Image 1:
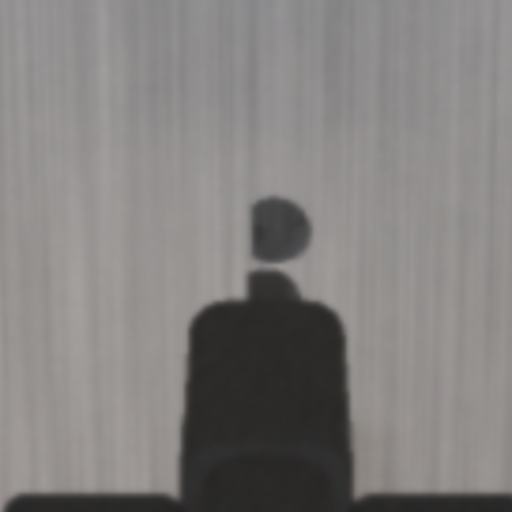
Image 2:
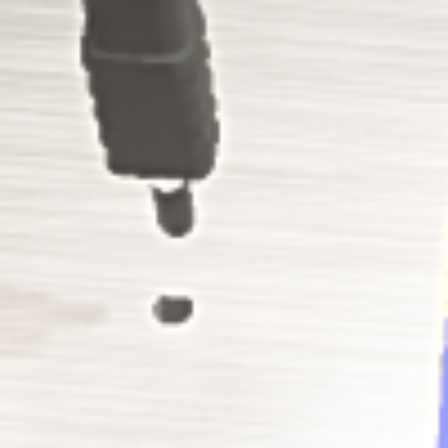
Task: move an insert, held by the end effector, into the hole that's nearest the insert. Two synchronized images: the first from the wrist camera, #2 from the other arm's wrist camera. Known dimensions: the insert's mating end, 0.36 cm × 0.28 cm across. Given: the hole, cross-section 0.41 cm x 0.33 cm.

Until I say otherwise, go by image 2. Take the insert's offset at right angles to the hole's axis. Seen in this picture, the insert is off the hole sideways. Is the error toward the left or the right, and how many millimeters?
Toward the right, 2 mm
